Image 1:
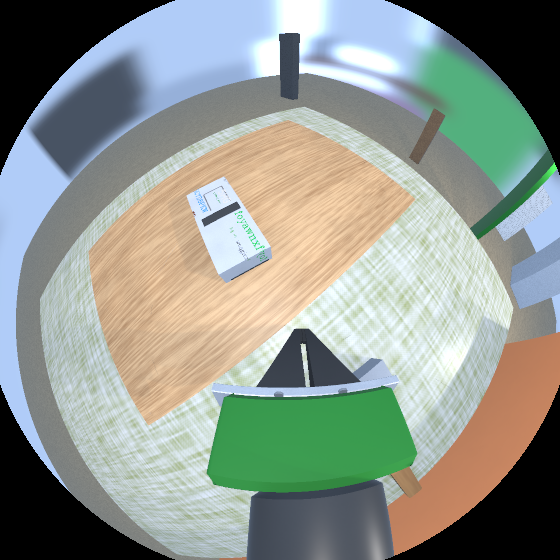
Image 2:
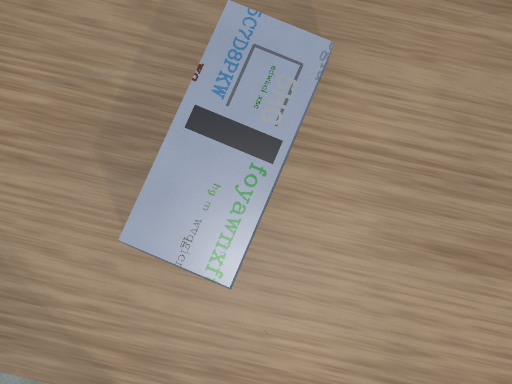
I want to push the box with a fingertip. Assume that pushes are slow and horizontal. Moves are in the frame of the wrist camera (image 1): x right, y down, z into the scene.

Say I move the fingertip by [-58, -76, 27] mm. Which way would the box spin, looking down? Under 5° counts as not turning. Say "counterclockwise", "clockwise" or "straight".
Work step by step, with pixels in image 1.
The push goes from [301, 330] to [238, 244].
In image 1, it goes mostly up.
The center of mass is at [223, 222].
The push's line passes through the center of mass.
Pushing up, through the center of mass, slides it with almost no turn.
Answer: straight
